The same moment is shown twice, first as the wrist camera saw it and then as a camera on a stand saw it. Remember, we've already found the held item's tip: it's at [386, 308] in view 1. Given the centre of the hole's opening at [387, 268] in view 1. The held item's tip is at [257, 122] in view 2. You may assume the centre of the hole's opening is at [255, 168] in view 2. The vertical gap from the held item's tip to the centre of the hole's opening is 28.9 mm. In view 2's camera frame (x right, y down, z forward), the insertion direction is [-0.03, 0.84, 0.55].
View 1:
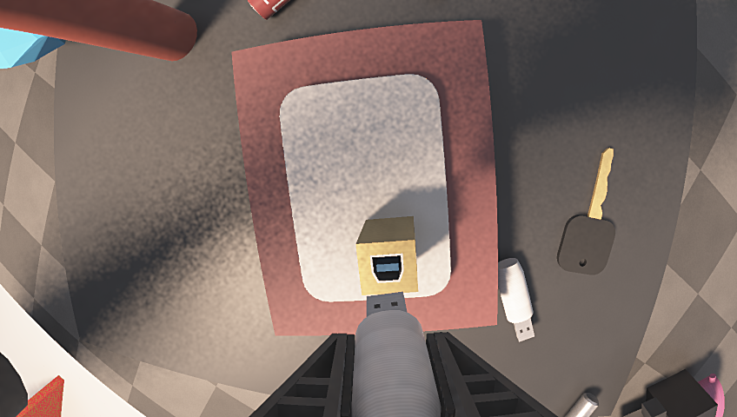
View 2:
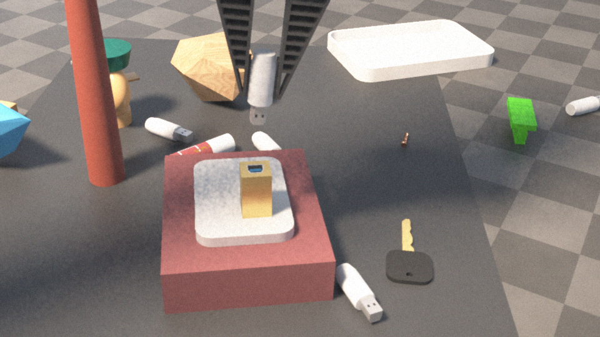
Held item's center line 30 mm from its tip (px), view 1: [394, 394]
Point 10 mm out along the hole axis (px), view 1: [385, 282]
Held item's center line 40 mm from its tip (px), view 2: [264, 53]
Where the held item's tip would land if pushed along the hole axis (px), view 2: [257, 166]
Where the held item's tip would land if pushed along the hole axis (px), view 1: [392, 262]

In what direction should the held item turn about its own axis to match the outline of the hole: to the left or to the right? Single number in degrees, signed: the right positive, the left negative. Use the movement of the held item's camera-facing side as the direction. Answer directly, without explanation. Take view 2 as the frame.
-2

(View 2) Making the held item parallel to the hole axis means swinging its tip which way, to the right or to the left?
Right

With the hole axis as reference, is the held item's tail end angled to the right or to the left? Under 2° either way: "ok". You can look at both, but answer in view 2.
Right

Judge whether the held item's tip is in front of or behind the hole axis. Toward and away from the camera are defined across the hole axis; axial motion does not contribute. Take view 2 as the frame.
Behind

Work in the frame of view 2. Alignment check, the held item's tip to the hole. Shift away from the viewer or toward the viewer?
Toward

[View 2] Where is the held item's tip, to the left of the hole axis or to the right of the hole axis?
Right

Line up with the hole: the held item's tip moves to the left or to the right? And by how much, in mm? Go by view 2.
Left, 1.3 mm
